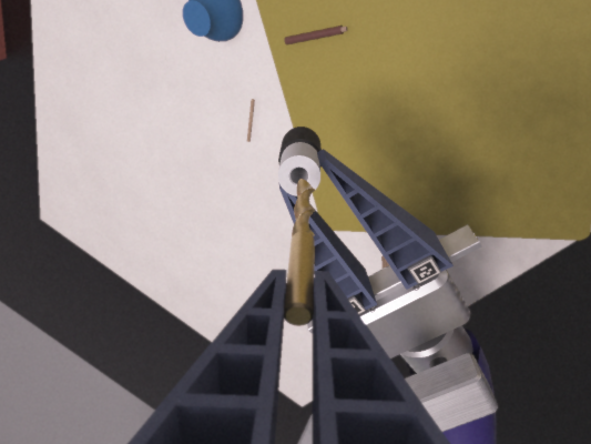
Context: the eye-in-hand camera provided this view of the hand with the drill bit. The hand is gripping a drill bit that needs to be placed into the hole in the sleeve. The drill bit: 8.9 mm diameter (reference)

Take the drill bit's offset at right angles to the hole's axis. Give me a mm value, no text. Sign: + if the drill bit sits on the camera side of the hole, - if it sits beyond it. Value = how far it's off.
2
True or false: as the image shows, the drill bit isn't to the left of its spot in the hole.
True
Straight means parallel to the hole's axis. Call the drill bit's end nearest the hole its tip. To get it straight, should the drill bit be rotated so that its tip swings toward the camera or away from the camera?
Away from the camera
